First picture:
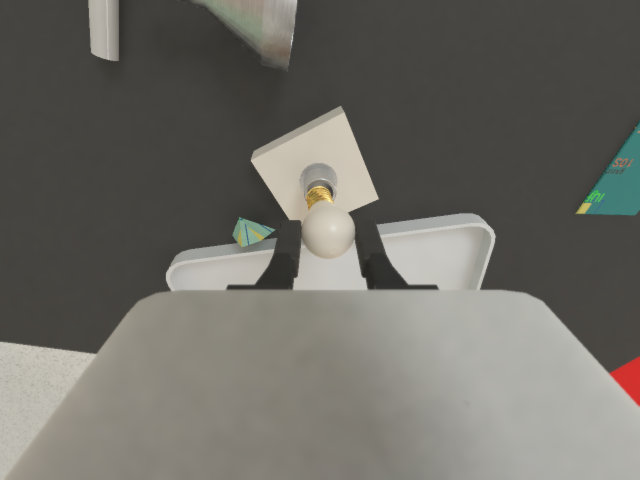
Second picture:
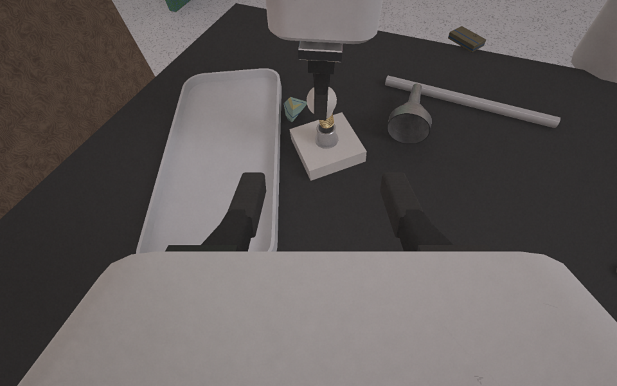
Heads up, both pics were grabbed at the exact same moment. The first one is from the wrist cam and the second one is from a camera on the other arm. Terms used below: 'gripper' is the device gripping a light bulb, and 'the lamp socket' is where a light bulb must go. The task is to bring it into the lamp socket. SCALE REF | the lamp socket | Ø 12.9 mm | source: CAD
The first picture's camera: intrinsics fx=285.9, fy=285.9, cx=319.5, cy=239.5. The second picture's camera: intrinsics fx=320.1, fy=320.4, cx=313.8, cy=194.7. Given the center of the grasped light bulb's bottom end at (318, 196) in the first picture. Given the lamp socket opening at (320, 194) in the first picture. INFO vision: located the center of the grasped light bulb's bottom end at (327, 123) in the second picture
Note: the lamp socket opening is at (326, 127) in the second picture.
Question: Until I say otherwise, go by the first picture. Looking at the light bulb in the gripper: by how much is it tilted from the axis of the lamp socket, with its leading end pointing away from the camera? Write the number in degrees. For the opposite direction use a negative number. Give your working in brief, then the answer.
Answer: Leading end at (318, 196)
30 mm back along its center line: (330, 239)
If it were straight, that would be at (322, 232)
The difference has a component of 8.0 px farther from the camera
At about 2.03 px/mm, that's 8.0 / 2.03 = 3.9 mm
Its back end leans asin(3.9 / 30) = 7° that way, so its leading end points closer to the camera
Answer: -7
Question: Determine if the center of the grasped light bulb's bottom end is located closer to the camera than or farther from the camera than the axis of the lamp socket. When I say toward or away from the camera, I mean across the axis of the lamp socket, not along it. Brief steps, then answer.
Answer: The first picture: leading end at (318, 196), lamp socket at (320, 194)
The second picture: leading end at (327, 123), lamp socket at (326, 127)
Let g be the gap along the axis, d the offset away from the first picture's camera, and s the offset to the right in the first picture
s ≈ -1.1 mm
In the first picture it looks 0.9 mm out along the axis: 0.47 g + 0.88 d + 0.01 s = 0.9
In the second picture it looks 3.6 mm out along the axis: 0.7 g - 0.01 d - 0.71 s = 3.6
Solving: g = 4.0 mm, d = -1.1 mm
Answer: Closer
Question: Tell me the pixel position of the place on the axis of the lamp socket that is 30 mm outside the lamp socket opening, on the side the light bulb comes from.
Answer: (325, 228)
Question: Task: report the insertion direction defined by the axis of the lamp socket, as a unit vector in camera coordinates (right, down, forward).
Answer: [-0.06, -0.60, 0.80]
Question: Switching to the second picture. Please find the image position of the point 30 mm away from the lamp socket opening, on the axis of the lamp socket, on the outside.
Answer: (324, 98)
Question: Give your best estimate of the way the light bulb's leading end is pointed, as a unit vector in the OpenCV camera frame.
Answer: [0.19, 0.45, 0.87]
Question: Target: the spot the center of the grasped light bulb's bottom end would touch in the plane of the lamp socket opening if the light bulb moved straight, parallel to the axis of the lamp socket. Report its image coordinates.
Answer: (327, 126)
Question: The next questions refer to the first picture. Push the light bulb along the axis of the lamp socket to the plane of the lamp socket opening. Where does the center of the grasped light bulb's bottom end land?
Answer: (317, 192)
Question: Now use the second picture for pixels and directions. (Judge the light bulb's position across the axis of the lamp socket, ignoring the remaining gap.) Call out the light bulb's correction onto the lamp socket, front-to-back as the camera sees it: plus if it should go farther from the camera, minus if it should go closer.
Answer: -1.2 mm
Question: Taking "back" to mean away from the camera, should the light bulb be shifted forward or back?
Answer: forward
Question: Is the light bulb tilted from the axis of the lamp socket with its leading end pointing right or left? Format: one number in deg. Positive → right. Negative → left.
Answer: 7
